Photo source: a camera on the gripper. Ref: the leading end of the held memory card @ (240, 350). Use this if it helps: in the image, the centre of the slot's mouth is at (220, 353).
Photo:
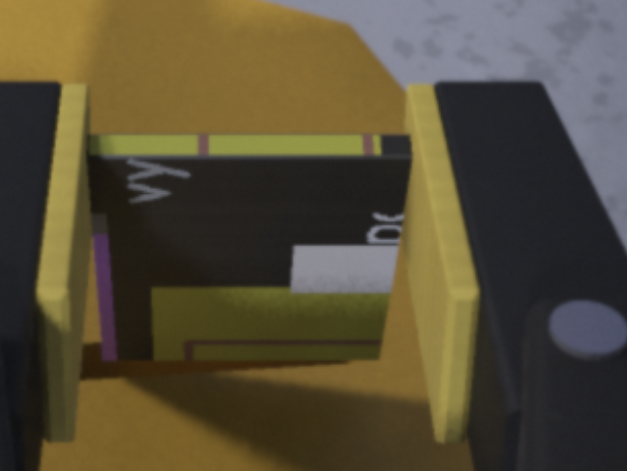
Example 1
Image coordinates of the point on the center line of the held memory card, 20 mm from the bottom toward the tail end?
(245, 230)

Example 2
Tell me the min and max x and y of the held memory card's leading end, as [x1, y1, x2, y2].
[102, 339, 379, 361]

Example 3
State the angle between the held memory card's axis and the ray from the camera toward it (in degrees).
27

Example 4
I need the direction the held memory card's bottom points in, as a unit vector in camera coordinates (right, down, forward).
[0.00, 0.68, 0.73]

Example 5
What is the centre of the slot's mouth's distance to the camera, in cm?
16.0 cm

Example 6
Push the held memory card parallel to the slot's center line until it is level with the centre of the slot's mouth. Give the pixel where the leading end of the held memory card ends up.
(234, 370)

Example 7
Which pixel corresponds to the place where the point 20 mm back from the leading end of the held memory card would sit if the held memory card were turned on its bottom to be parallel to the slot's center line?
(282, 214)

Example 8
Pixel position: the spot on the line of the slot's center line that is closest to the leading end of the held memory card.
(226, 332)

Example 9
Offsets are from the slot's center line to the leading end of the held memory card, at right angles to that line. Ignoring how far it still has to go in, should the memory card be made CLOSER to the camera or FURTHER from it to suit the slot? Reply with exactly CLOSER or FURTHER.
FURTHER

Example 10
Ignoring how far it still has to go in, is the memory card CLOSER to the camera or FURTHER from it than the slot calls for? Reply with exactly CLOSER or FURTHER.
CLOSER

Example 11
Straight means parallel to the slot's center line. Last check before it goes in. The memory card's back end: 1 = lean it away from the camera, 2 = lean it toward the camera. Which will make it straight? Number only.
1

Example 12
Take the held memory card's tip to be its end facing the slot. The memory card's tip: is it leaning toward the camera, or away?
away

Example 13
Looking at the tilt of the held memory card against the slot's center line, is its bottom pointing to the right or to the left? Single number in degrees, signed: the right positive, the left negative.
+7

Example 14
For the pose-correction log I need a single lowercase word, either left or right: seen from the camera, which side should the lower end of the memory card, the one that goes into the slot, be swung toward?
left

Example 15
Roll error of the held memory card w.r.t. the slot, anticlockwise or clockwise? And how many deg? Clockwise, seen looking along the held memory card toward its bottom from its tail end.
9 degrees clockwise

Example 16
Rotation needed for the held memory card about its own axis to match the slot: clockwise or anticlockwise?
Anticlockwise
